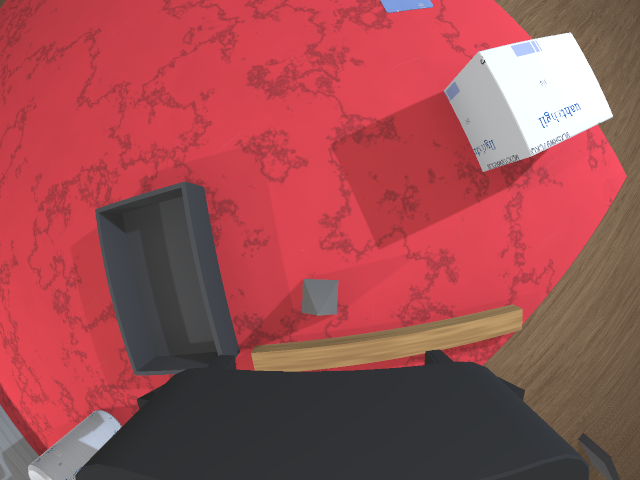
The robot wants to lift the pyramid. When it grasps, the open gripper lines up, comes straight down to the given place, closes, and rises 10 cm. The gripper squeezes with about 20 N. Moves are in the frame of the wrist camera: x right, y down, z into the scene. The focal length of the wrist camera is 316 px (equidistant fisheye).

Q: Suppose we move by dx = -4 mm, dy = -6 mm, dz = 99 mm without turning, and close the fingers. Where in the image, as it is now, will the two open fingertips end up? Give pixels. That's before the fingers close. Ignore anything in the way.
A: (262, 311) and (379, 309)

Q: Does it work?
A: Yes

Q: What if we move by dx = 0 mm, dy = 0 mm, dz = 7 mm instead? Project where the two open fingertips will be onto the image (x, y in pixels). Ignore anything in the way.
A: (239, 361) and (420, 357)

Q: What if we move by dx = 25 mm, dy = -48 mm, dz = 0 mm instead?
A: (284, 270) and (475, 263)
